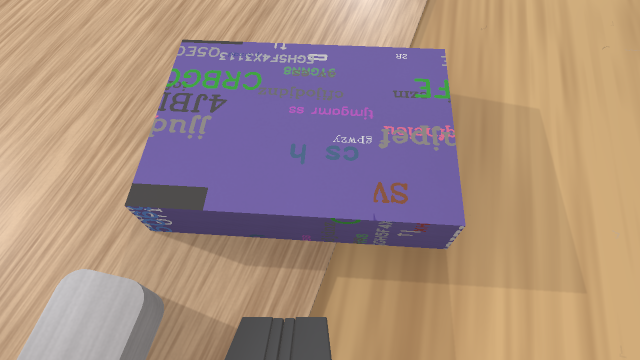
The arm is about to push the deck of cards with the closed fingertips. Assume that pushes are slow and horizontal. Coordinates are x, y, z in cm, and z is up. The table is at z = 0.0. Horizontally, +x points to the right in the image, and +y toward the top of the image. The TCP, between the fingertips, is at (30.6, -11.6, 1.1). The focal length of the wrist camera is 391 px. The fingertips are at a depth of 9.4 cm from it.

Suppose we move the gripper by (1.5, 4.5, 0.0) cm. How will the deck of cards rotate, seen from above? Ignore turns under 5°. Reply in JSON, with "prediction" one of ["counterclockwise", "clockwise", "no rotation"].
{"prediction": "counterclockwise"}
